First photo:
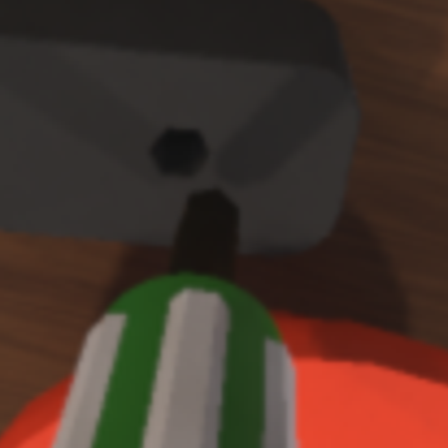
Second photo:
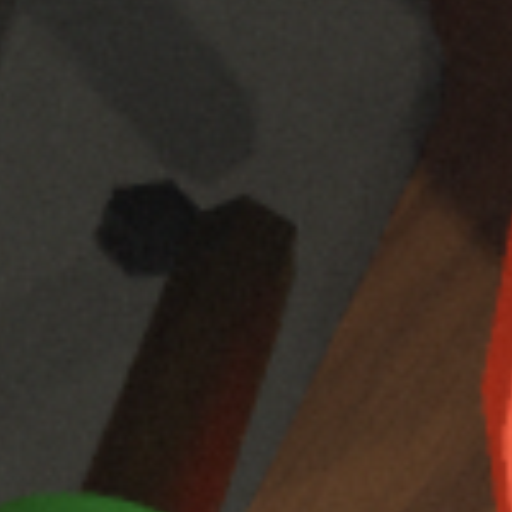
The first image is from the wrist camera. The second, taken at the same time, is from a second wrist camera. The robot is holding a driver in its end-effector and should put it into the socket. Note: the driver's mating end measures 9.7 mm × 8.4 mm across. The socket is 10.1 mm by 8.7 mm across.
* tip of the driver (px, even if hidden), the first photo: [210, 212]
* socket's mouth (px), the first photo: [180, 153]
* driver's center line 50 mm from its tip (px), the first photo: [189, 358]
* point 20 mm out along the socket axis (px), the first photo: [181, 219]
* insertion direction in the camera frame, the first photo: [0.02, -0.59, 0.81]
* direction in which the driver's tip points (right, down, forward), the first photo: [0.10, -0.41, 0.90]
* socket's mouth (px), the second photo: [151, 229]
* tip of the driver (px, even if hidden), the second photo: [246, 241]
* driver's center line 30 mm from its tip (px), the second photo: [167, 454]
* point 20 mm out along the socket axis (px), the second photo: [148, 354]
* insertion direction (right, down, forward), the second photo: [0.08, -0.61, 0.79]
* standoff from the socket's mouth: 7.2 mm
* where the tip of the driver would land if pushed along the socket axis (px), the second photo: [243, 200]
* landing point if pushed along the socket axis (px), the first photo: [209, 189]
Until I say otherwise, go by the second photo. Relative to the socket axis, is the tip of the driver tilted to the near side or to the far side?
near side
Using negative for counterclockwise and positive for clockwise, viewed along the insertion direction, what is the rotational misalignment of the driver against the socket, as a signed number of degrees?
-20.6°
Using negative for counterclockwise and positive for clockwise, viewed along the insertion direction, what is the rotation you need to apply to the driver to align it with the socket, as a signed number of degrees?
+20.6°
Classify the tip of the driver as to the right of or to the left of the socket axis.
right
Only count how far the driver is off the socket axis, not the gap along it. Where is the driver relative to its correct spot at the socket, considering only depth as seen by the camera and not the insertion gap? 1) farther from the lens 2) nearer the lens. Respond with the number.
2
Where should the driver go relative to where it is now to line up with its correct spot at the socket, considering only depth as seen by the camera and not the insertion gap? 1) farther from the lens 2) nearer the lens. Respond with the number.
1
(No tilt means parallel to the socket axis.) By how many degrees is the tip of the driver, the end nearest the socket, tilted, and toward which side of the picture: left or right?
12.1° to the right
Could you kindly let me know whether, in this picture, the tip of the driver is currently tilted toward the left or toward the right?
The tip is tilted toward the right.
